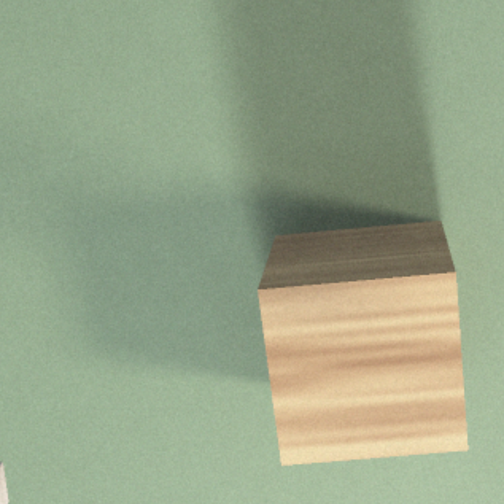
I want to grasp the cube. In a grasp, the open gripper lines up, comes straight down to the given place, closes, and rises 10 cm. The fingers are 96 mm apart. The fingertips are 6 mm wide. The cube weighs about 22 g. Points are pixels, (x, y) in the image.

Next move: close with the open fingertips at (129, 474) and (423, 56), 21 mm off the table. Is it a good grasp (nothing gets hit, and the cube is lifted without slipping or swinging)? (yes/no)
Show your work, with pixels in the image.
Way in: clear.
The fingers overlap it by 12 mm from their tips.
They meet a corner or a slope.
That's too steep for friction to hold.
Answer: no
